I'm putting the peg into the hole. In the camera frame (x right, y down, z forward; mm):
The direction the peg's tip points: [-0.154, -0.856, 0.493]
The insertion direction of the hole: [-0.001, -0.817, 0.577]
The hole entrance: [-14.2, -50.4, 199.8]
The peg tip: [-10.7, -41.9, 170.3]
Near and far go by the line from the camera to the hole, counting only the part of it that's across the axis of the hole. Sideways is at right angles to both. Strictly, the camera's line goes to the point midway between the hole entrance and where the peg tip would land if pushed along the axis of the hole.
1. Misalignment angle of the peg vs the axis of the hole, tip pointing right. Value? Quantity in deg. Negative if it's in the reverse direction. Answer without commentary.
-9
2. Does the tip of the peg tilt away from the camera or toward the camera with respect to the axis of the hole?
Toward
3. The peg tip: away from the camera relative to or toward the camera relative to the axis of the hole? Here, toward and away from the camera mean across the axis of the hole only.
Toward
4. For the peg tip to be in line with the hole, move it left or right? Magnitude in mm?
Left, 2 mm
